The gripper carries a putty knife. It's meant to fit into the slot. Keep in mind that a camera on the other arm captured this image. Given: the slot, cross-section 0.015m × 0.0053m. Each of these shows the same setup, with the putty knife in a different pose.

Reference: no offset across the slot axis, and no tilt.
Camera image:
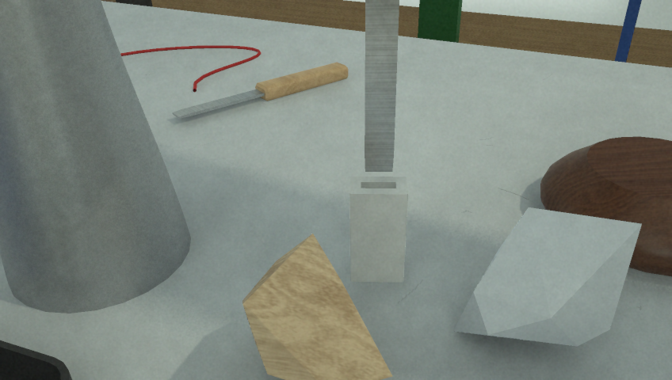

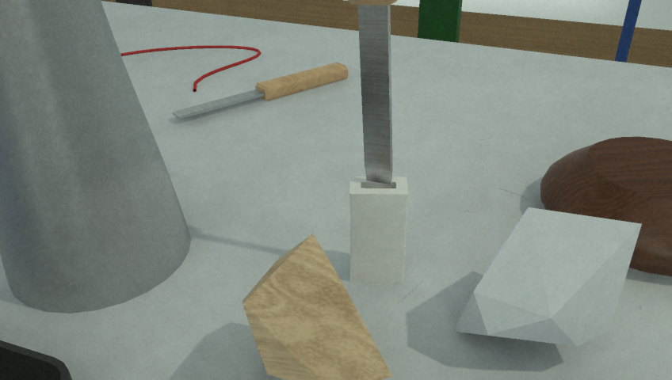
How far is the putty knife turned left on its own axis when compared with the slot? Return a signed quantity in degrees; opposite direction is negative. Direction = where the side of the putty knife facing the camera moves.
25
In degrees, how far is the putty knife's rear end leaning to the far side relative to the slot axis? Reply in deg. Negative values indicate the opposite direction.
2
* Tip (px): [378, 181]
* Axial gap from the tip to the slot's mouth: 0.5 mm

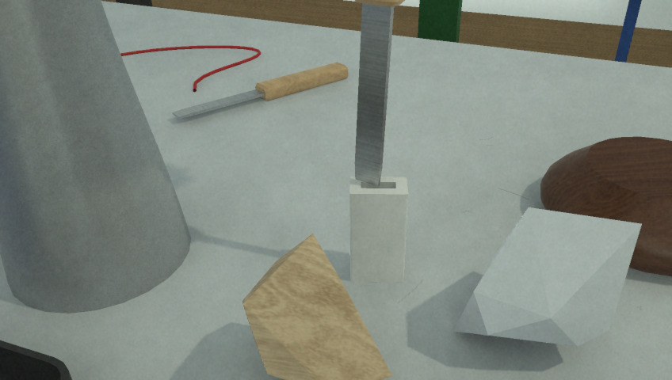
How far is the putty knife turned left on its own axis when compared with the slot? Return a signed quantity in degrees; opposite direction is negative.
30
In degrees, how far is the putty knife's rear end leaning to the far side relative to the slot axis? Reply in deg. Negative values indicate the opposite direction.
2
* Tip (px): [367, 182]
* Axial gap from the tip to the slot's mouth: 0.7 mm

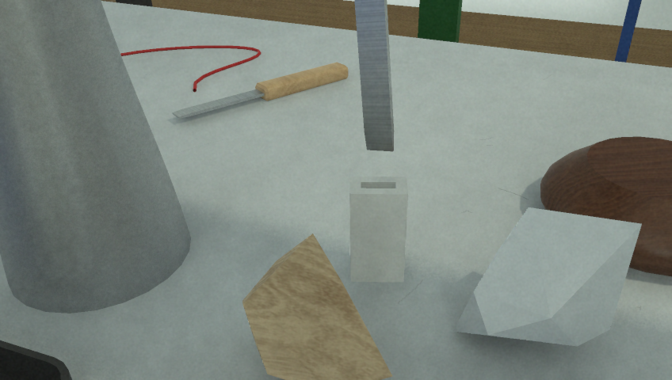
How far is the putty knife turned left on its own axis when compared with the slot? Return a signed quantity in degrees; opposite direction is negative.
26
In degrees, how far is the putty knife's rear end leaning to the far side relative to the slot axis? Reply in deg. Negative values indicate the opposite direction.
11
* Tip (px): [380, 150]
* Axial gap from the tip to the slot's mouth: 18.9 mm

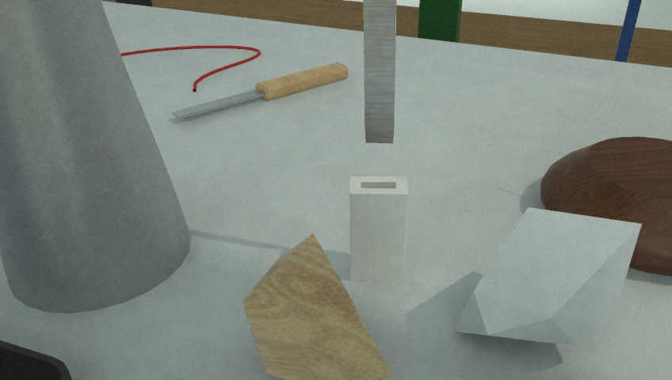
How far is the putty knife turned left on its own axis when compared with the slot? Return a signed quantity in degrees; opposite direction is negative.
6
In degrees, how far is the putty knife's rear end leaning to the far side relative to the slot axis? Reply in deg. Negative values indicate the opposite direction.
1
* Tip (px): [379, 142]
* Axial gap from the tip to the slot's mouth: 17.8 mm

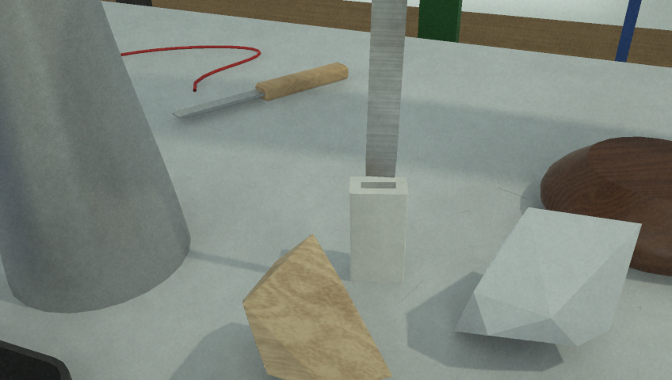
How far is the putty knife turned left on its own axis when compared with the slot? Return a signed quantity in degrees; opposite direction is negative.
4
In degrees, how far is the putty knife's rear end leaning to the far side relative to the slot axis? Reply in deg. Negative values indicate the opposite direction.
2
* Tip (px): [380, 176]
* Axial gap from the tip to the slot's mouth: 11.2 mm

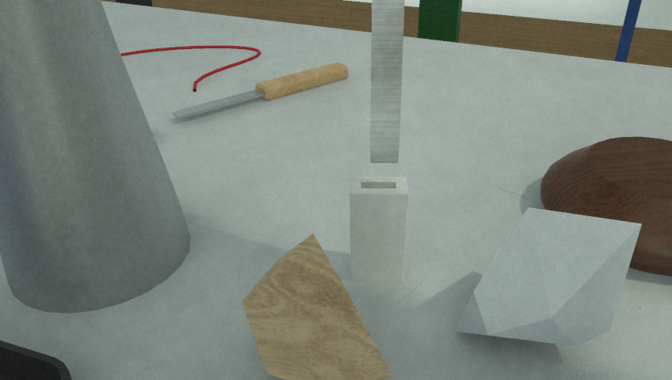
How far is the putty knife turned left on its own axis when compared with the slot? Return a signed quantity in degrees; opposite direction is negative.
1
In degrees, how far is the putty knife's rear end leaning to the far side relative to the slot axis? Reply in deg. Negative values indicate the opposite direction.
8
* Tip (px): [384, 162]
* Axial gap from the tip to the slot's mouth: 10.9 mm

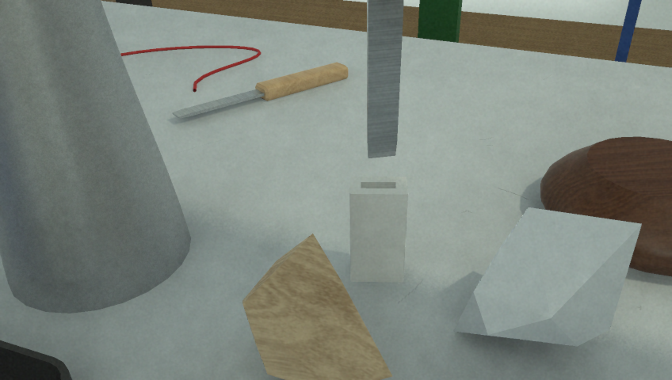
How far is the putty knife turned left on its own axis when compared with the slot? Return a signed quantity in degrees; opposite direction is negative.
-9
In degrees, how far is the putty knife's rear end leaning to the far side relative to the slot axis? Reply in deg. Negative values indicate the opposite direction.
-13
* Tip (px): [381, 156]
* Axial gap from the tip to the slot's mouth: 13.6 mm
